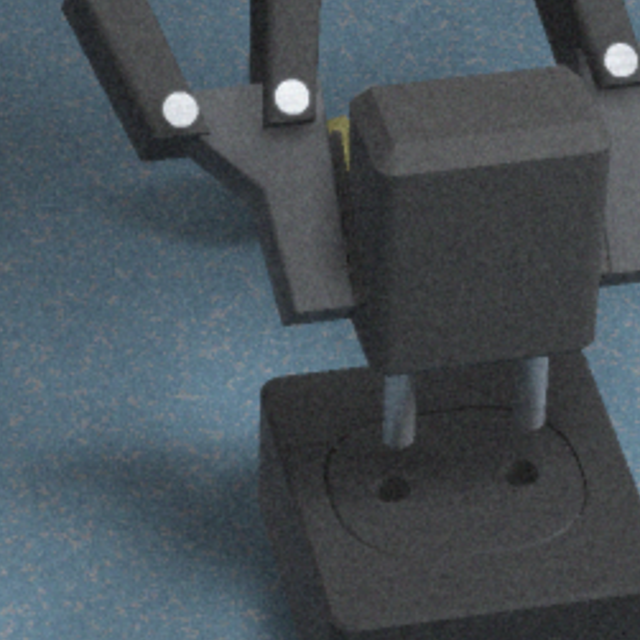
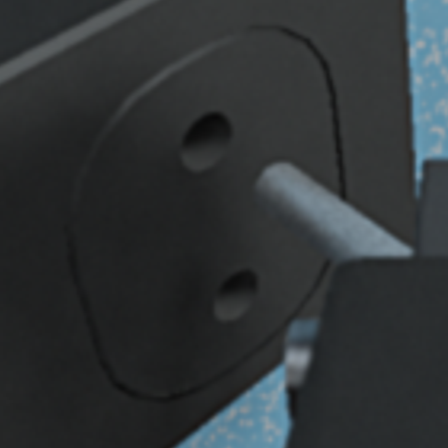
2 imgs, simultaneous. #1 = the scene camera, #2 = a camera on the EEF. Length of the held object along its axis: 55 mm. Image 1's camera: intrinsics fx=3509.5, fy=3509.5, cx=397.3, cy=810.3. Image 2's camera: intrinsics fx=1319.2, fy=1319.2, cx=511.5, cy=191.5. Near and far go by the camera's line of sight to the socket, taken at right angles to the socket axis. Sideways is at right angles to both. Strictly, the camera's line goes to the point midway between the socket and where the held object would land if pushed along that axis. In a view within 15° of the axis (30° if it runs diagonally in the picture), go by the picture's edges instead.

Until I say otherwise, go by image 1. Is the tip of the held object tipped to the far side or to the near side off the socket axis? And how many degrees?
4 deg to the near side
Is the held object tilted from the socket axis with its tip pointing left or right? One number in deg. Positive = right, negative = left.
1
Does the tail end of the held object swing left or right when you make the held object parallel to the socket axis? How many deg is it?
1 deg right
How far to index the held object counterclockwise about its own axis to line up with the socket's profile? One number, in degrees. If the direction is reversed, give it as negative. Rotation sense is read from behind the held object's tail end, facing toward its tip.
0
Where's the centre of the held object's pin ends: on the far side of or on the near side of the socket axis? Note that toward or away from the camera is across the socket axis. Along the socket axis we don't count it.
Far side
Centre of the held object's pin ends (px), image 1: (463, 431)
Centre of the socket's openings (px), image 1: (455, 481)
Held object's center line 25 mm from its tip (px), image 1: (470, 288)
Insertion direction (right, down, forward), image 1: [-0.05, 0.65, 0.75]
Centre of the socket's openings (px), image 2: (222, 222)
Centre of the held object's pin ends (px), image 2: (284, 265)
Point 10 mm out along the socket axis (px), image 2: (298, 273)
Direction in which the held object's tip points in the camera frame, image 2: [-0.72, -0.46, 0.51]
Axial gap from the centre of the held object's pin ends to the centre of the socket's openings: 8.9 mm
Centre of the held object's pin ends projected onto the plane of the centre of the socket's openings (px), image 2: (216, 219)
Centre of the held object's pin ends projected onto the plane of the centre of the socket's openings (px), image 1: (459, 477)
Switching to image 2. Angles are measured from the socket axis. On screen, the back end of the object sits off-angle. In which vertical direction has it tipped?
Down
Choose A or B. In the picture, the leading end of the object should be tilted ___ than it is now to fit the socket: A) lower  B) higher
A
